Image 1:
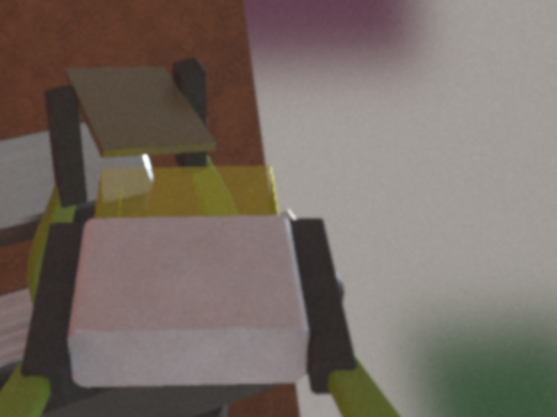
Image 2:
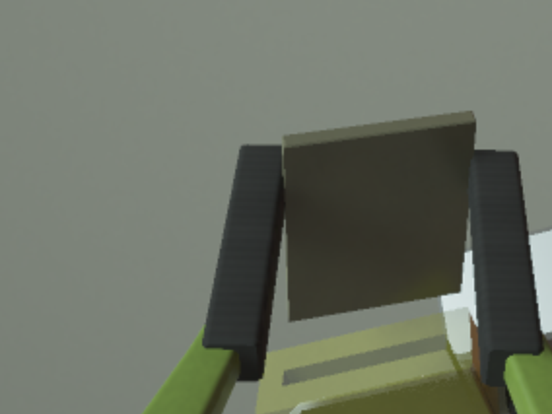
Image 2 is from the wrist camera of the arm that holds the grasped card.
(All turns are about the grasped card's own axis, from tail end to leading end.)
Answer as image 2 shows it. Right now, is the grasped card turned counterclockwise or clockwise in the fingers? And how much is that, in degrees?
counterclockwise, 12.4°

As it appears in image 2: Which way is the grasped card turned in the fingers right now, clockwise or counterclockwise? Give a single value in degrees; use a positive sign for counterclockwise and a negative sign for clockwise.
12.4

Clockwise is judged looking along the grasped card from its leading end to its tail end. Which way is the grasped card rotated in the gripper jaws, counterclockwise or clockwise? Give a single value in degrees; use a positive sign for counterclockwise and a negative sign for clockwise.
-12.4

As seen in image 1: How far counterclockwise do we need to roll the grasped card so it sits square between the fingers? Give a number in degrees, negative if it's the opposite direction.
12.4
